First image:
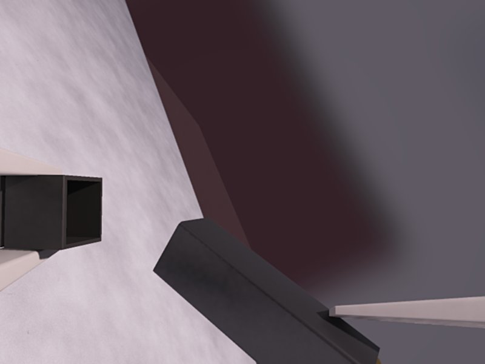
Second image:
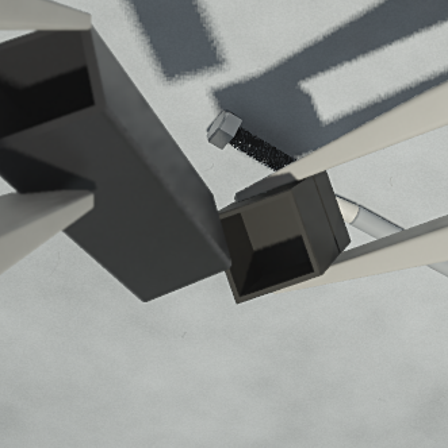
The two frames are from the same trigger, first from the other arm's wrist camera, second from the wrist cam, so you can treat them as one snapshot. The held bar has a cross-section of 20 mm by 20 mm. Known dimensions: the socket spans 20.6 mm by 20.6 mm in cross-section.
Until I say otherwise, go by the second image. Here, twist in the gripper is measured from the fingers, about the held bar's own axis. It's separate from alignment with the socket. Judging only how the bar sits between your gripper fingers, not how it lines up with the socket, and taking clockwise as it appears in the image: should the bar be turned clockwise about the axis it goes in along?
Yes
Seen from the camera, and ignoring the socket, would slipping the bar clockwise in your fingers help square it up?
Yes
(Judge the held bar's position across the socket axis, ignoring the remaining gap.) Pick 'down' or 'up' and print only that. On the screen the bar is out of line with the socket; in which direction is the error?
up
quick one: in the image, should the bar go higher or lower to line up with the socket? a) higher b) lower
b
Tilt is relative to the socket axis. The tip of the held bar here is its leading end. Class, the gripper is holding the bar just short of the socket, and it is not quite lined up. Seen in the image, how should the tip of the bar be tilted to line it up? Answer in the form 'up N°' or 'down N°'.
up 35°
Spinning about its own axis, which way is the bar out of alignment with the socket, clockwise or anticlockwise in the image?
It's out anticlockwise.
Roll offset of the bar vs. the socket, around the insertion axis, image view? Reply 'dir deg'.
ccw 5
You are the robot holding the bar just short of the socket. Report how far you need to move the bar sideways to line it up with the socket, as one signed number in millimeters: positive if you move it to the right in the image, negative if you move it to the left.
+9.0 mm
